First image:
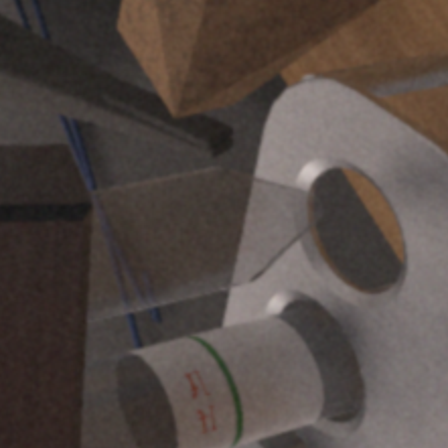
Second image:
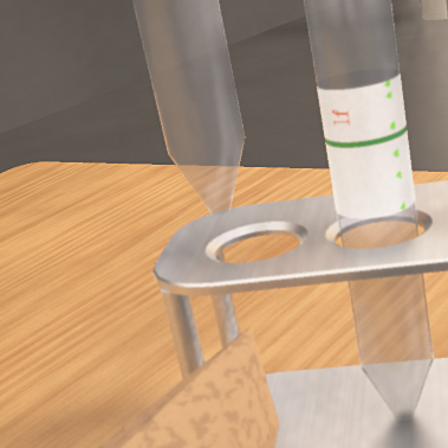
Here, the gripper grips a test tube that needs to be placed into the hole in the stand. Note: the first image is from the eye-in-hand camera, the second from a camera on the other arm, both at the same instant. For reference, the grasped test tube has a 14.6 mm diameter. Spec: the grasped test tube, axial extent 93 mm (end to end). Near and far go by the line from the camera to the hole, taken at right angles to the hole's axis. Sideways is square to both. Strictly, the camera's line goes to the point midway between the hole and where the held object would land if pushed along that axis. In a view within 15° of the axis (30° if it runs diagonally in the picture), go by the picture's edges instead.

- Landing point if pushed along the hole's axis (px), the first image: [354, 196]

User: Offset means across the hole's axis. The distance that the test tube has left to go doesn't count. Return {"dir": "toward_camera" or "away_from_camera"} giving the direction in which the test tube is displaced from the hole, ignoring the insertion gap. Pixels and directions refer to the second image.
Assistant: {"dir": "away_from_camera"}
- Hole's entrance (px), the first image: [345, 231]
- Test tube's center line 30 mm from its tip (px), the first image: [113, 250]
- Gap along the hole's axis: 6.9 mm
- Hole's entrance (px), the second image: [256, 241]
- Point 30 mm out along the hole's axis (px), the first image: [155, 276]
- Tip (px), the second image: [220, 211]
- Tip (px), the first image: [312, 206]
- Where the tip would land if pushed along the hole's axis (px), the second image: [227, 244]

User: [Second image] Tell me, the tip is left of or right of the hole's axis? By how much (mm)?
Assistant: Left, 5.6 mm

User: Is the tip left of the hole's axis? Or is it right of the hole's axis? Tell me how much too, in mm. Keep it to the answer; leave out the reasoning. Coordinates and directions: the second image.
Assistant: Left, 5.6 mm

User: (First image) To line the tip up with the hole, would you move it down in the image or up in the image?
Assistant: Down

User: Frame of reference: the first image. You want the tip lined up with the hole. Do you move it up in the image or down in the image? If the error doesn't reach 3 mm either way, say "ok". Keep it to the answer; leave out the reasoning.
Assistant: Down
